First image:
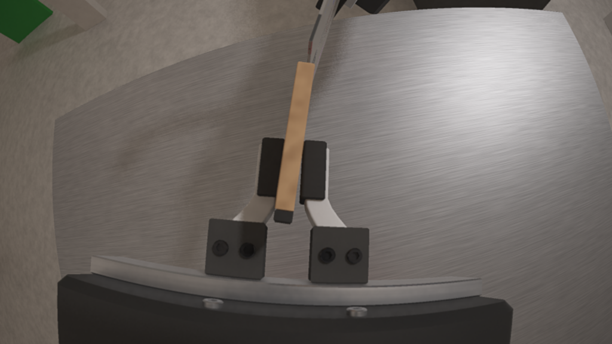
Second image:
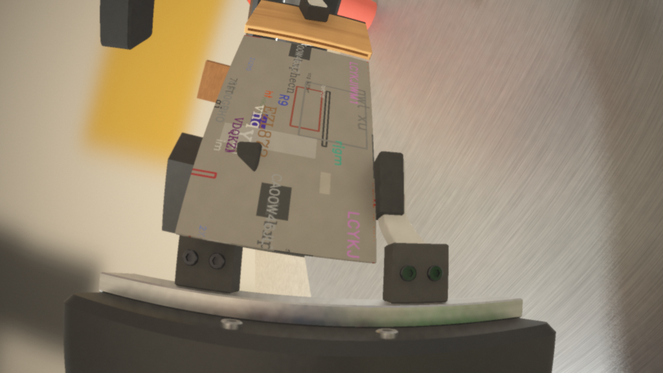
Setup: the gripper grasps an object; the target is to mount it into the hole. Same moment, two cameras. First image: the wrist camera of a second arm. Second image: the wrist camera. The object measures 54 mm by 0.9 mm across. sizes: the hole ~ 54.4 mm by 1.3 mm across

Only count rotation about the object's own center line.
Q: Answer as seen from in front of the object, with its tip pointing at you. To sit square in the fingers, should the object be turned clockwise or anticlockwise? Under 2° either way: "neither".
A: Clockwise
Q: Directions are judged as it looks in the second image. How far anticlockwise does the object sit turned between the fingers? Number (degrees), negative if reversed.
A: -11
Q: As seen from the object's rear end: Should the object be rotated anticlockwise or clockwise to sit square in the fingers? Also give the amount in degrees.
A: 11° anticlockwise
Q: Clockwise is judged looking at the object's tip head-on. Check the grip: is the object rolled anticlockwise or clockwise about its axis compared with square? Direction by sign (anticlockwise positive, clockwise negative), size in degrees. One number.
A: 11
